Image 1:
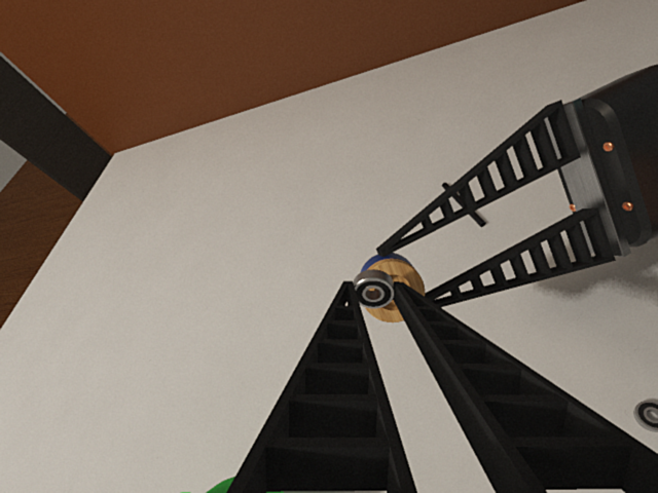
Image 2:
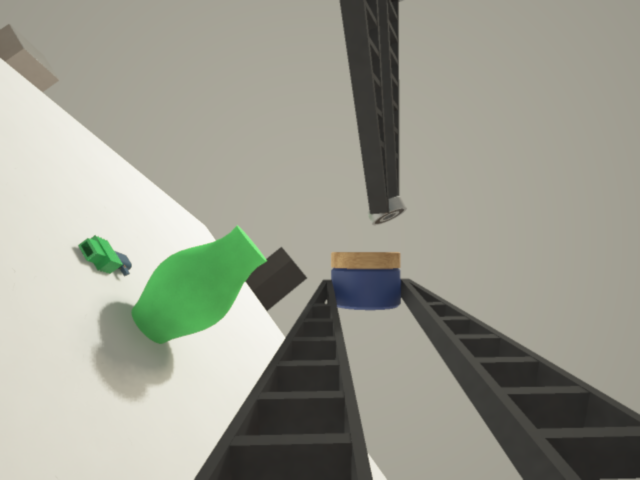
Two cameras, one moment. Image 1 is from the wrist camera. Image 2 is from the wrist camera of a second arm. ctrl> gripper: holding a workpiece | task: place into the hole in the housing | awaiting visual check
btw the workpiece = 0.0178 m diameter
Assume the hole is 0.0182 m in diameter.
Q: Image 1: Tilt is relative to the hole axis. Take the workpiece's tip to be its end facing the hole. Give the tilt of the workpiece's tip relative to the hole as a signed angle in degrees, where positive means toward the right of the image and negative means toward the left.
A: +10°

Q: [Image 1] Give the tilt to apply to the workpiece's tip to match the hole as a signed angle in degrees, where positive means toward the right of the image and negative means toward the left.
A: -10°

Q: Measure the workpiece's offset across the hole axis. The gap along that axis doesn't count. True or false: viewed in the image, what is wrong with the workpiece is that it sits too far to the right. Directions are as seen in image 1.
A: False

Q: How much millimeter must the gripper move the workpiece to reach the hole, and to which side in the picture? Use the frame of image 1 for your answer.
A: 7.4 mm to the right

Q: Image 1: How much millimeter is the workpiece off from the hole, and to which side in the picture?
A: 7.4 mm to the left

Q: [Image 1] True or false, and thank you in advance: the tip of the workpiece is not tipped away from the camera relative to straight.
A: True

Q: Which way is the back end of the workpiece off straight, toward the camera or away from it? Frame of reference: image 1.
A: Away from the camera, by 23°.

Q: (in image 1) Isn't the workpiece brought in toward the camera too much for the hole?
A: Yes

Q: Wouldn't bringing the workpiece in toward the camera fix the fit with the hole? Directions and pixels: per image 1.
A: No
